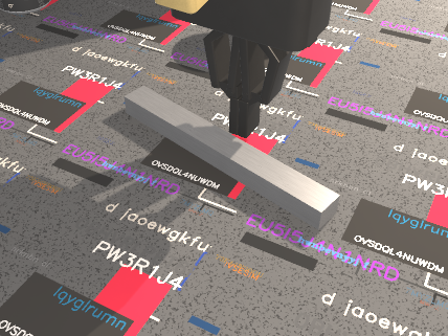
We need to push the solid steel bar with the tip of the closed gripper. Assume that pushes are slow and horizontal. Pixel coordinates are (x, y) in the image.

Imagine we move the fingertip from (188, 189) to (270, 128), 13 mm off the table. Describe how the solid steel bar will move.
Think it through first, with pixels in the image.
In the image, it goes mostly right.
The center of mass is at (220, 149).
The push's line passes below the center of mass.
Pushing right, below the center of mass, turns it counterclockwise.
Answer: It slides, and turns counterclockwise by about 35° (seen from above).
